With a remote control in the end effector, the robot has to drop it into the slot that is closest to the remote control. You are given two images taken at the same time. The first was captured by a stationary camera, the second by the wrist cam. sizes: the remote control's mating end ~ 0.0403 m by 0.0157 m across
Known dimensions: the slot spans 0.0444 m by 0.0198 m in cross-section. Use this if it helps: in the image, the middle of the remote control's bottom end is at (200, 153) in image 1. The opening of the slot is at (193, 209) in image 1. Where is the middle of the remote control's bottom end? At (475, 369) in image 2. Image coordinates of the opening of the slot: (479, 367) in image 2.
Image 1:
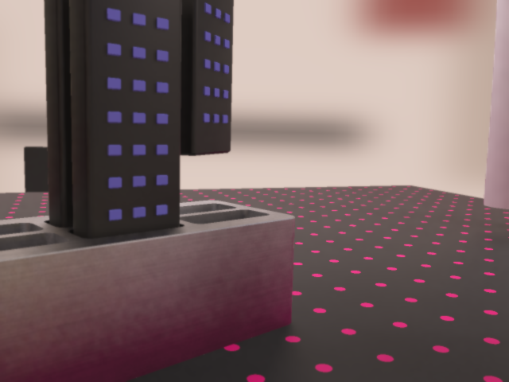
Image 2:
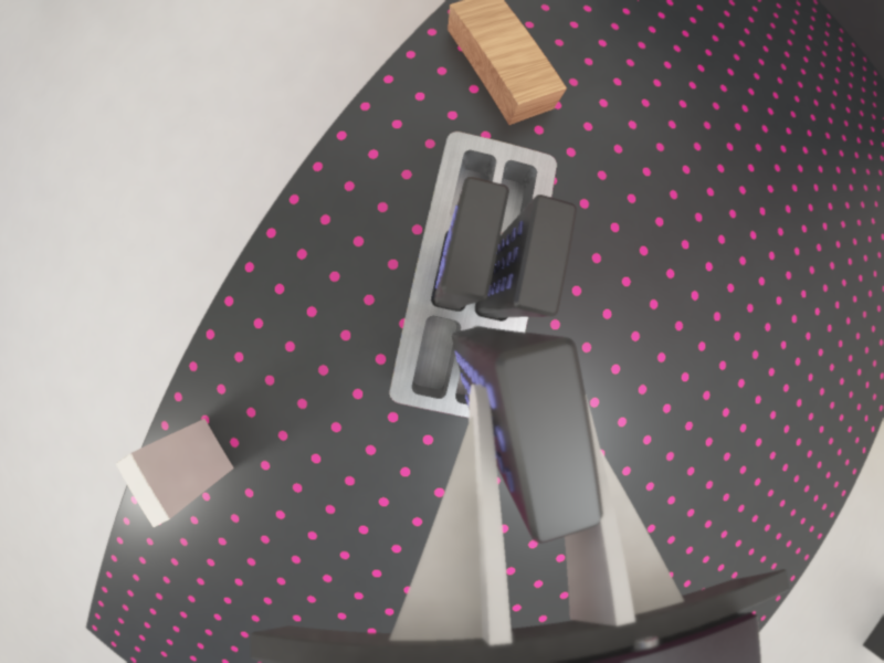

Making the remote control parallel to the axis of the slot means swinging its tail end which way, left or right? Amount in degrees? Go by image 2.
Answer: 0°
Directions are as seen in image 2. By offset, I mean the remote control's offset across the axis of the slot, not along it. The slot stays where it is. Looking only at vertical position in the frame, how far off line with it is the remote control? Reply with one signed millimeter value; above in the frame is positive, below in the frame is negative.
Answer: +2 mm
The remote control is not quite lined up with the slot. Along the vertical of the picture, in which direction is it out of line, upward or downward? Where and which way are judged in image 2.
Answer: Upward
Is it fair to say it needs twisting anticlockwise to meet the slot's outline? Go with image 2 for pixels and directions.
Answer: No
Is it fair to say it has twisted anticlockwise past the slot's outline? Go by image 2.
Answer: Yes
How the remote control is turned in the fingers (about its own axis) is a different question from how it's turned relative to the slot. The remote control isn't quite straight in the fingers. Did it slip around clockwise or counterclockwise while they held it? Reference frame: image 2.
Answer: It slipped around counterclockwise, 13 degrees.
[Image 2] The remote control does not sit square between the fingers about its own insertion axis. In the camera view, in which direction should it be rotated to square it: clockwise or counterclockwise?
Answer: Clockwise
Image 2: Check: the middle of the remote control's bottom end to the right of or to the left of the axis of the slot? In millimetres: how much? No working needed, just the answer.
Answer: Left, 6 mm
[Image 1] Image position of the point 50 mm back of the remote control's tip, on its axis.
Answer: (201, 47)
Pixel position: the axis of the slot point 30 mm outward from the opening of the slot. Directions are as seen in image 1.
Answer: (194, 148)
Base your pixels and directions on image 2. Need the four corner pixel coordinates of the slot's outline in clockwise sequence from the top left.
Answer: (471, 323), (505, 331), (488, 409), (453, 402)
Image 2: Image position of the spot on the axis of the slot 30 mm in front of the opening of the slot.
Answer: (487, 373)
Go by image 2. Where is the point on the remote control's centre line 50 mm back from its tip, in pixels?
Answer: (492, 385)
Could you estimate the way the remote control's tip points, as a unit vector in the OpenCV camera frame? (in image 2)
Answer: [-0.04, -0.03, 1.00]
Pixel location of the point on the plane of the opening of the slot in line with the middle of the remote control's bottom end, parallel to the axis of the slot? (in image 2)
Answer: (469, 363)
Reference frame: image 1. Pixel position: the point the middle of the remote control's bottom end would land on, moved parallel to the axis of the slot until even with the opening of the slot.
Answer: (199, 210)
